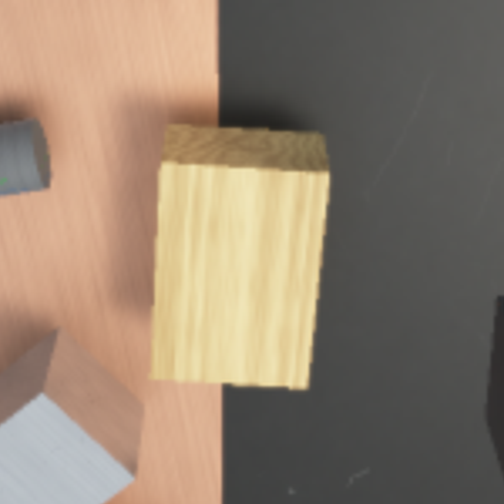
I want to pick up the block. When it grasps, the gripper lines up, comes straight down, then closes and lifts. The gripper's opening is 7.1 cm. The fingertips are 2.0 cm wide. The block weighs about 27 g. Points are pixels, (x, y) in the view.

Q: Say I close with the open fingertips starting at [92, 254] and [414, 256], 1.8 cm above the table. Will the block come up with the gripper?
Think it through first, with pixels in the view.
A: Way in: clear.
The fingers overlap it by 0.6 cm from their tips.
Width at the pads: 3.5 cm
Once gripped, the pads press on it head-on.
Weight: about 27 g
Center of mass: [236, 255], 0.3 cm horizontally from the middle of where it's gripped
The pads can hold that.
Answer: Yes.
